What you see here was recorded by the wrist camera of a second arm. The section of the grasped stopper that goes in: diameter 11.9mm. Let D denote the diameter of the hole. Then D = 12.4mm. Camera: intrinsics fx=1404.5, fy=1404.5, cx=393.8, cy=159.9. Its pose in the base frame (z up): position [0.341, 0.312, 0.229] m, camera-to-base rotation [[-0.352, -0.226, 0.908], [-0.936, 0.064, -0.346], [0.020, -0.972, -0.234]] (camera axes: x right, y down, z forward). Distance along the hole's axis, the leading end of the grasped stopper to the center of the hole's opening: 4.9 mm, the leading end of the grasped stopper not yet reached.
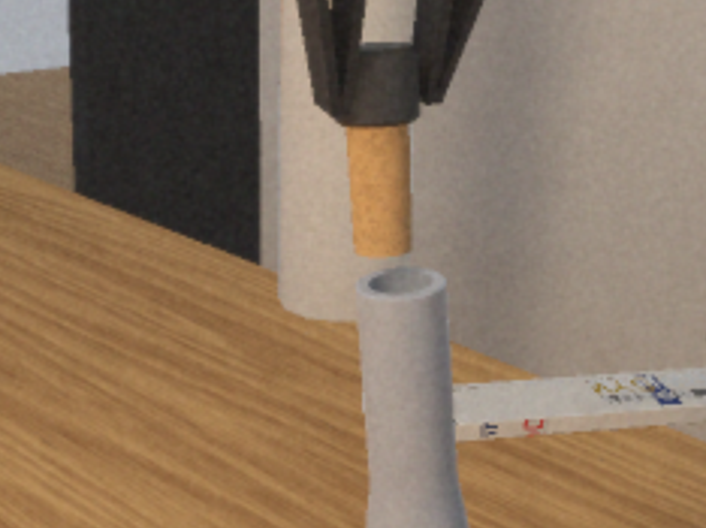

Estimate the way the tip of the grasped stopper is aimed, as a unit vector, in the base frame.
[-0.08, -0.04, -1.00]
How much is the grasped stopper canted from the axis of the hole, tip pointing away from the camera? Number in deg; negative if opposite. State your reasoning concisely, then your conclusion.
If it were straight, the grasped stopper would be seen about 71° from end-on
It's seen about 76° from end-on
Its rear end leans 76 - 71 = 5° away from the camera, so its tip points towards the camera
So: -5
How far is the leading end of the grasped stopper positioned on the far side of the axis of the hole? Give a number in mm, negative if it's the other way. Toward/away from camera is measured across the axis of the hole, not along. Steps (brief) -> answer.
Tip at (383, 250), hole at (400, 282)
Gap along the axis ≈ 4.9 mm
Pushed straight in, it lands at (385, 274)
Its miss has a component of 8.9 px away from the camera
Scale that way ≈ 1.8 px/mm
Offset = 8.9 / 1.8 = 4.9 mm
So: +4.9
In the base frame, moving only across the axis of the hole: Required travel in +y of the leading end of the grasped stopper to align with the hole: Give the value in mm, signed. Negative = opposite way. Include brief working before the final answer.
Move right ≈ 2.9 mm, along [-0.33, -0.94, 0.08]
Move away from the camera ≈ -4.9 mm, along [0.94, -0.33, 0.03]
y: 2.9 × -0.94 + -4.9 × -0.33 = -1.1 mm
So: -1.1
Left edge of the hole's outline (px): (368, 284)
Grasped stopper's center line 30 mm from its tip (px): (376, 95)
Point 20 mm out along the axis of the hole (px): (393, 181)
